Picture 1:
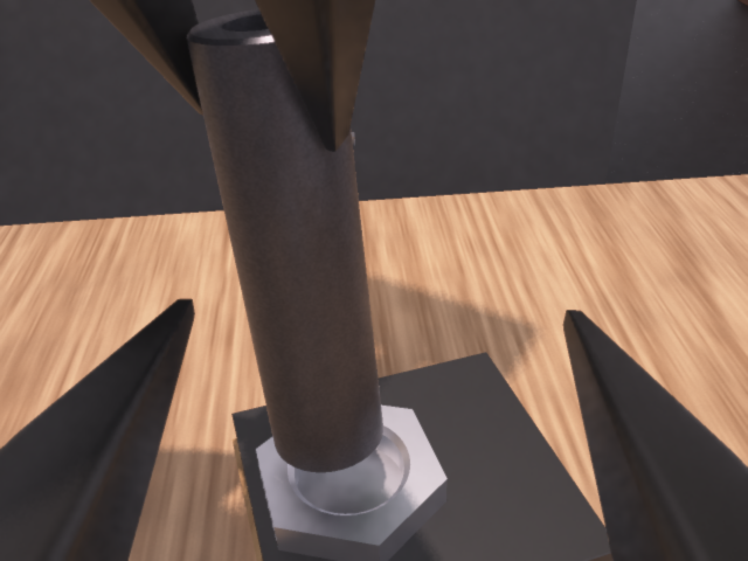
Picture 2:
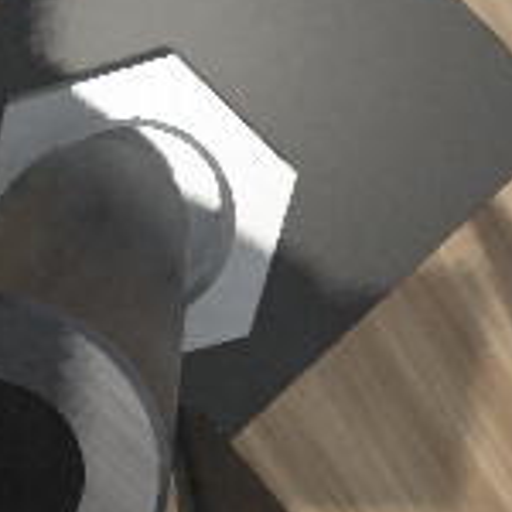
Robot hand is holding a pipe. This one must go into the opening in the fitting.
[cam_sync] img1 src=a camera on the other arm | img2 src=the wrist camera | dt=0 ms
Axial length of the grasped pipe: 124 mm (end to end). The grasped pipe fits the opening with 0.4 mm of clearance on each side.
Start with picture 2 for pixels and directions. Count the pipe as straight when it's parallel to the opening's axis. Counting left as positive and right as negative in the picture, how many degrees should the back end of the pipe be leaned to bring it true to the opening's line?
-5°
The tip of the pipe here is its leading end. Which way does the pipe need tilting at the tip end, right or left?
Left
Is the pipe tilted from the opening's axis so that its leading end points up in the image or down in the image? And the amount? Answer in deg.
2° down
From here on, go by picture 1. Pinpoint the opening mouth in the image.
(348,463)
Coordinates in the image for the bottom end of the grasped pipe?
(328,431)
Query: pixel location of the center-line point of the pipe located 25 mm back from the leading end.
(318,368)
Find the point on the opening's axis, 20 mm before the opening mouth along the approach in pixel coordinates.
(345,419)
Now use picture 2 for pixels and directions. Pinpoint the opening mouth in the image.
(129,222)
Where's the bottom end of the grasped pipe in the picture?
(94,236)
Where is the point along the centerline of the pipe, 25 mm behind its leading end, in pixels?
(81,263)
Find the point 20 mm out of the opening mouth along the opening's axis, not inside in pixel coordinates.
(133,247)
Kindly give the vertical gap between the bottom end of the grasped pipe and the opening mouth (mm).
11
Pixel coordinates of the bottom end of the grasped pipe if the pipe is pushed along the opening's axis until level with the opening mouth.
(94,222)
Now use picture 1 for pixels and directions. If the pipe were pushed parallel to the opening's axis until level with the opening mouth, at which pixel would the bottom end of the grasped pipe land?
(331,456)
